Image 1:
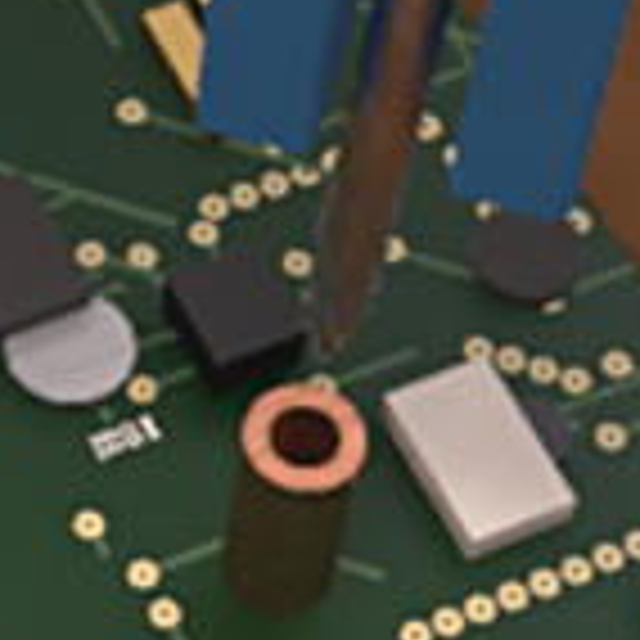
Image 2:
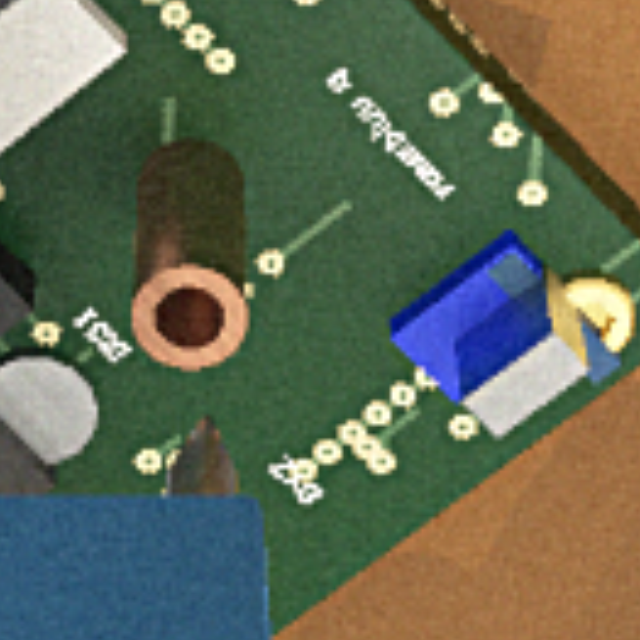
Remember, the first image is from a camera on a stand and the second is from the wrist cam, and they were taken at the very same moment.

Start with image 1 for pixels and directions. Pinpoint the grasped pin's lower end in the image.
(323, 356)
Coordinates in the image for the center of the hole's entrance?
(304, 437)
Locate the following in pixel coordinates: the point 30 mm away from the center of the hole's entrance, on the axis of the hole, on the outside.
(368, 142)
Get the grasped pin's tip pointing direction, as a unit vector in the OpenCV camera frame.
[0.01, 0.58, 0.82]
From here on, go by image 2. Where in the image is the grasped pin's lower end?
(207, 420)
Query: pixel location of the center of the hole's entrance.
(189, 317)
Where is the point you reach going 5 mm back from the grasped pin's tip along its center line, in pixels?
(202, 471)
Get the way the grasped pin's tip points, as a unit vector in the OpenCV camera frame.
[0.09, -0.28, 0.95]
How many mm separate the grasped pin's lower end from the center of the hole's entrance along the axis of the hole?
11 mm
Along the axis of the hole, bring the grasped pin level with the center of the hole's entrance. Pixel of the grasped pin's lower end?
(207, 316)
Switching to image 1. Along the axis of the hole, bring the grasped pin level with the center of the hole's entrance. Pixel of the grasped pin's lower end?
(302, 453)
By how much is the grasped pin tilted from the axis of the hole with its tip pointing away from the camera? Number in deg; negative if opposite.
-3
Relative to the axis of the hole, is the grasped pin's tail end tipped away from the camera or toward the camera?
away
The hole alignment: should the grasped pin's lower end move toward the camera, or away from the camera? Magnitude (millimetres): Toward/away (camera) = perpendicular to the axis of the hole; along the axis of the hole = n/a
away, 1 mm
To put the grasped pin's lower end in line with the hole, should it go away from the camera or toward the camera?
away
